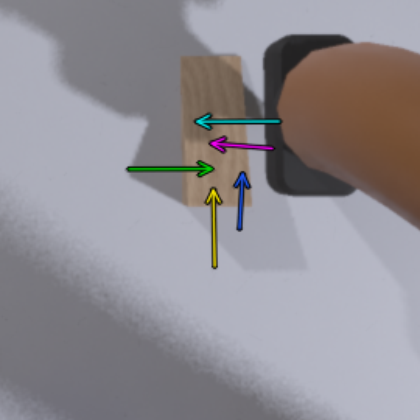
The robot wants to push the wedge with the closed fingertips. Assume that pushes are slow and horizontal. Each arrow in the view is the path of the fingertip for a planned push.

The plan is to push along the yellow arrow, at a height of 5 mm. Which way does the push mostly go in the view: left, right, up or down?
up

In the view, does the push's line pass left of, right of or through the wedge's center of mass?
Through it

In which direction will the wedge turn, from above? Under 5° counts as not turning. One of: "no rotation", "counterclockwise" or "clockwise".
no rotation
